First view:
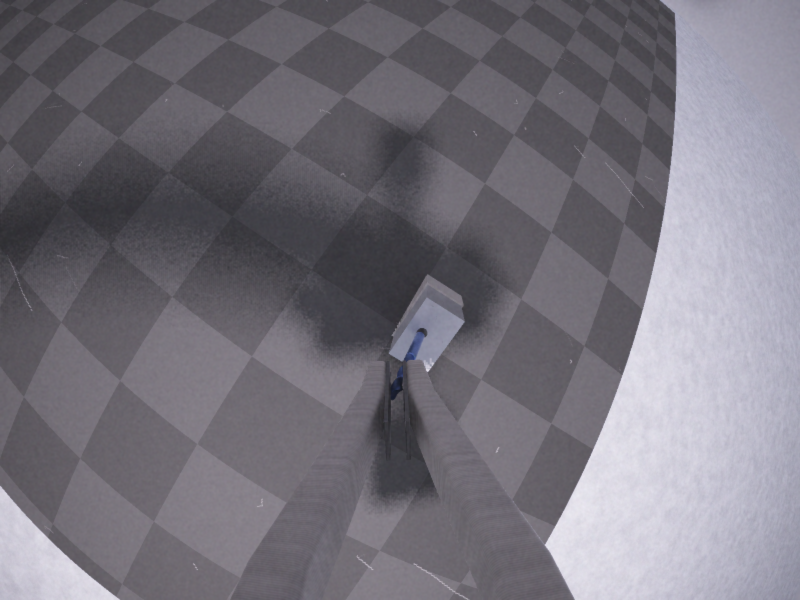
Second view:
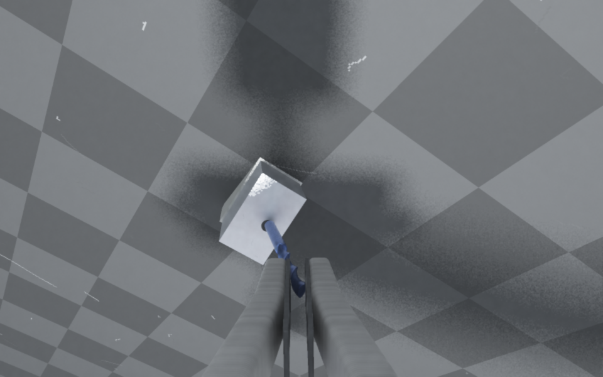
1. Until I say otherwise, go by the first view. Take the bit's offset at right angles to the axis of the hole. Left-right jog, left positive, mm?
-1 mm

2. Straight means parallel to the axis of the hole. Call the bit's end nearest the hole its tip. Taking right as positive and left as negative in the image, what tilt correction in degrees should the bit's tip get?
-7°

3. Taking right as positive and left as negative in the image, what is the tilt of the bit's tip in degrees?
7°

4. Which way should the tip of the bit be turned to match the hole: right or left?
Left

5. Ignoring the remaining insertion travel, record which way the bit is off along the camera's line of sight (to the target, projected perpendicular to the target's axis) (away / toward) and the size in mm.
Away, 1 mm
